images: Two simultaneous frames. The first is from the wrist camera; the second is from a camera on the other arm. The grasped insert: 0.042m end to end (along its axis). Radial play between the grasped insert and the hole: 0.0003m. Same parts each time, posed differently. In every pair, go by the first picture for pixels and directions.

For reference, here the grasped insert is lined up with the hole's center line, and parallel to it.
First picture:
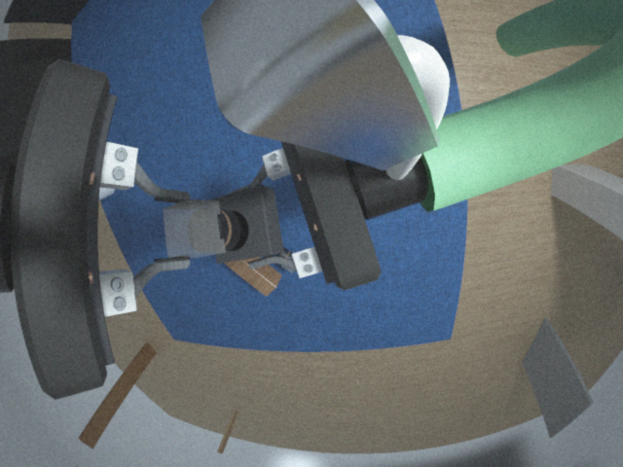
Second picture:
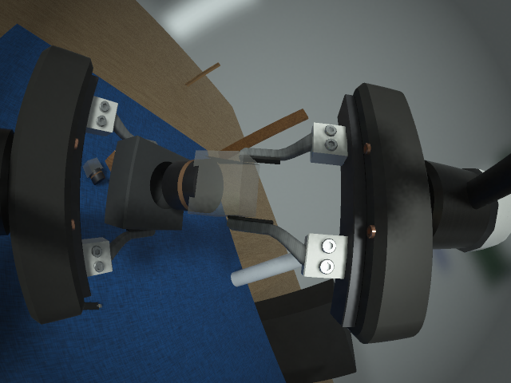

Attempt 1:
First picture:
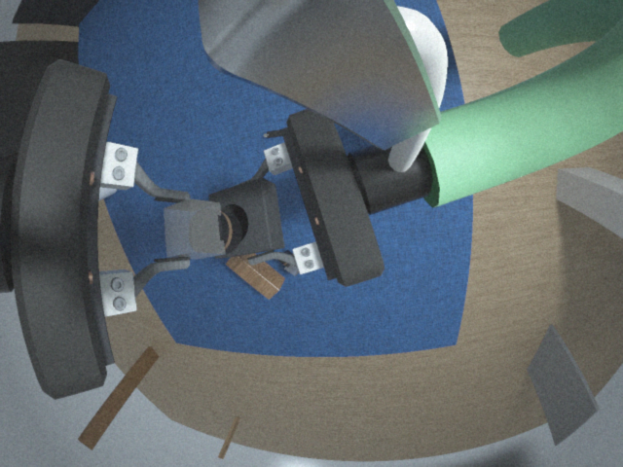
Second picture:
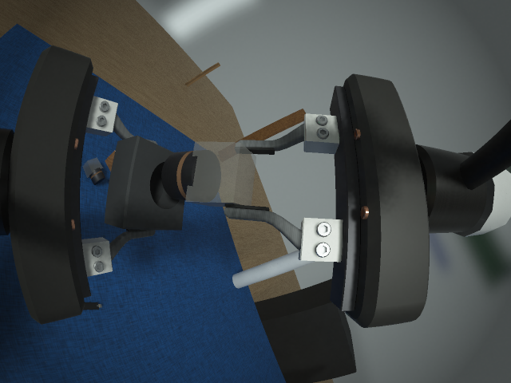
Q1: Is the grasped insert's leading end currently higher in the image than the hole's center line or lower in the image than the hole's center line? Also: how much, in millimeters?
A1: 5.9 mm lower

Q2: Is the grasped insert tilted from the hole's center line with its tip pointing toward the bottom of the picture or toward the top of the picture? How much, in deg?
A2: 1° down

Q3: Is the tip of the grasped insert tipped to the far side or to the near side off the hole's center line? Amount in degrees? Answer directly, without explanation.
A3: 1° to the near side

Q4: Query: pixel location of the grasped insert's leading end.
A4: [225, 233]

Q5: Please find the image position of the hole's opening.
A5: [231, 224]

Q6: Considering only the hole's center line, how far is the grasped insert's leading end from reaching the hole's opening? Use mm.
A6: 5.1 mm

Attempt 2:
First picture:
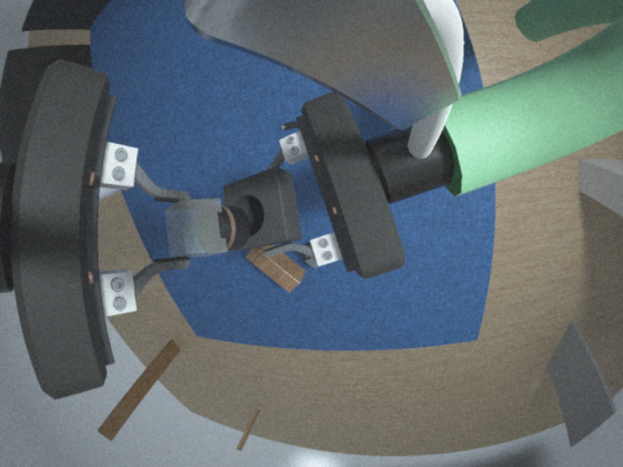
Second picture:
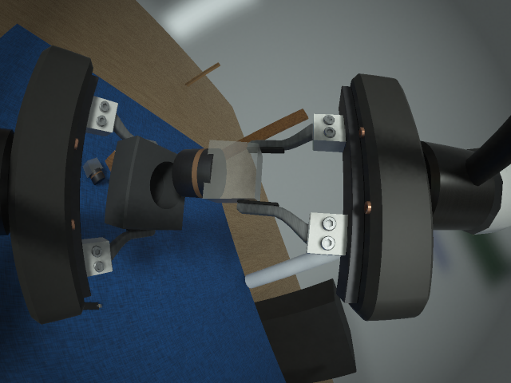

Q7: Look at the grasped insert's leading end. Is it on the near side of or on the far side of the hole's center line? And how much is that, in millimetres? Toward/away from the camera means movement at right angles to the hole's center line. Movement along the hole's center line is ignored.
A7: 0.6 mm to the far side

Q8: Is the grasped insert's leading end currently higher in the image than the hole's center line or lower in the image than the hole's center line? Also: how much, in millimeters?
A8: 7.9 mm lower

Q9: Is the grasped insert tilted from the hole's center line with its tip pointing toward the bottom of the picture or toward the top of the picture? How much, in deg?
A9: 4° up

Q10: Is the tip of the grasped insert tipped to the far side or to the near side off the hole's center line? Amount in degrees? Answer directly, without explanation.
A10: 11° to the near side

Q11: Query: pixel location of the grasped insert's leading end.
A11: [236, 227]

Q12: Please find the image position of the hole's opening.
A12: [246, 215]

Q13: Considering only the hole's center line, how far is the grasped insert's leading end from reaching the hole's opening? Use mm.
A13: 8.7 mm

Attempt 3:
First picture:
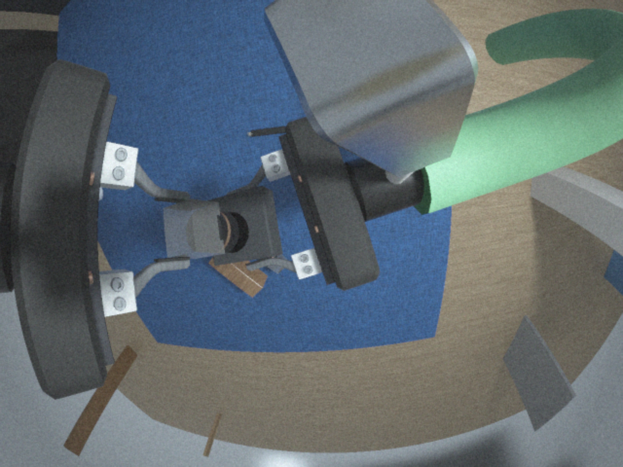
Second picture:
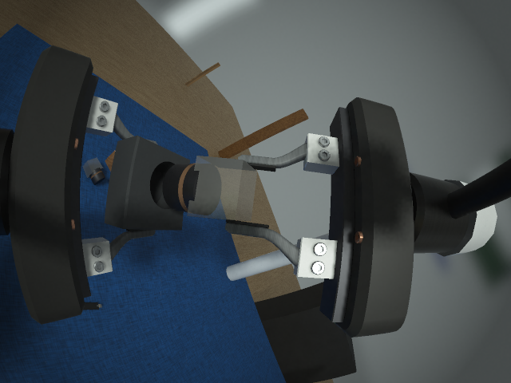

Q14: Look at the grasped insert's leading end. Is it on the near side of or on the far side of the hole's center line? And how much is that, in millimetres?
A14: 3.1 mm to the far side

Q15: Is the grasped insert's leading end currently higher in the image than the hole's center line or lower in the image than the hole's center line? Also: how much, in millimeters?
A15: 0.3 mm lower

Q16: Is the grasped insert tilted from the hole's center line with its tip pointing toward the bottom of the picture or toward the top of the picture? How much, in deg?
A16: 2° down

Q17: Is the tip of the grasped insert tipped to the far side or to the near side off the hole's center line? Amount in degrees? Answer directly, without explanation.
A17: 2° to the near side

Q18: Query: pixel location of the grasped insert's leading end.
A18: [222, 232]

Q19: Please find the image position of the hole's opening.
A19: [230, 232]

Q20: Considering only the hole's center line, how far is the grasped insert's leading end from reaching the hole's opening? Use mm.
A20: 5.3 mm
